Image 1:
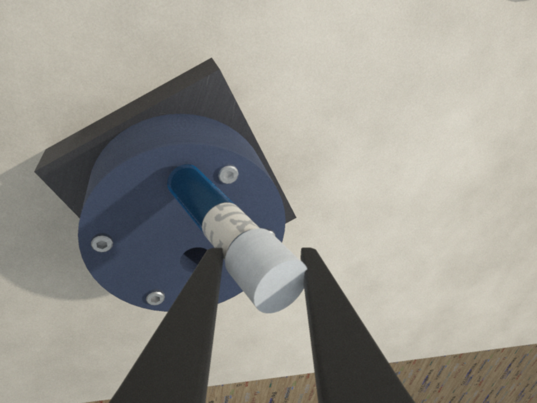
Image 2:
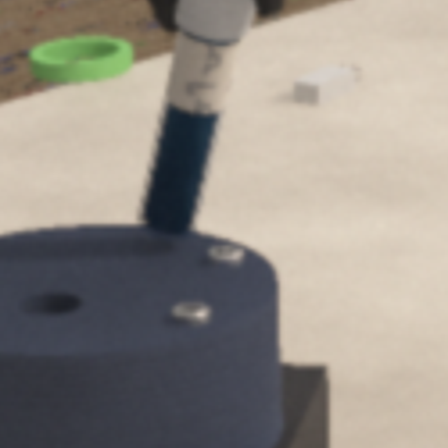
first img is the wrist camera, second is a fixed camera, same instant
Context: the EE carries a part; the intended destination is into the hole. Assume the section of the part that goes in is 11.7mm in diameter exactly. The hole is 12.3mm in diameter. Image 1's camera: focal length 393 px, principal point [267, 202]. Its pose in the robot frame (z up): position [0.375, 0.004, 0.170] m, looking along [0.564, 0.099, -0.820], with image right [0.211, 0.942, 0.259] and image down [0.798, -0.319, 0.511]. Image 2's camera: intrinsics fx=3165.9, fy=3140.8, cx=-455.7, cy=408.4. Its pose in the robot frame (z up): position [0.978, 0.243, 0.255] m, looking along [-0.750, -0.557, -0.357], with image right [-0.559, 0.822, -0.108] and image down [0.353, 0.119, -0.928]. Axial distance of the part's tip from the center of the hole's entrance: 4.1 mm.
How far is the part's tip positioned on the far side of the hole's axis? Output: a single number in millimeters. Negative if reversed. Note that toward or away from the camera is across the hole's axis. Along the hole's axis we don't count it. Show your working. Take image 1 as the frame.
Image 1: tip at [183, 179], hole at [196, 260]
Image 2: tip at [165, 227], hole at [50, 304]
Let g be the gap along the axis, d the offset away from image 1's camera, and s the offset to the right in image 1
s ≈ 0.6 mm
In image 1 it looks -26.2 mm out along the axis: 0.64 g + 0.77 d = -26.2
In image 2 it looks 13.8 mm out along the axis: 0.94 g - 0.27 d - 0.2 s = 13.8
Solving: g = 4.1 mm, d = -37.4 mm
Final answer: -37.4
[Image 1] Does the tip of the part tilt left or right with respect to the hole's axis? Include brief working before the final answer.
Tip at [183, 179]
50 mm back along its center line: [263, 267]
If it were straight, that would be at [202, 285]
The difference has a component of 63.3 px right
At about 4.45 px/mm, that's 63.3 / 4.45 = 14.2 mm
Its rear end leans asin(14.2 / 50) = 16° that way, so its tip points left
Final answer: Left
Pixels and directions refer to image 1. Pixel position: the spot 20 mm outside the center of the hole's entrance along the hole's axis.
[202, 297]
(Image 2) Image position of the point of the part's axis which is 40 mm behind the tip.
[207, 44]
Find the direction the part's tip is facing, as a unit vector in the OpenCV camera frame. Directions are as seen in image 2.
[-0.09, 0.84, 0.54]
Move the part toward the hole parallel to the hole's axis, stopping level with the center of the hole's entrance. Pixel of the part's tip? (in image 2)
[166, 246]
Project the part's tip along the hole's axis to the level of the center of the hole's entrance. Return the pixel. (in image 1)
[182, 174]
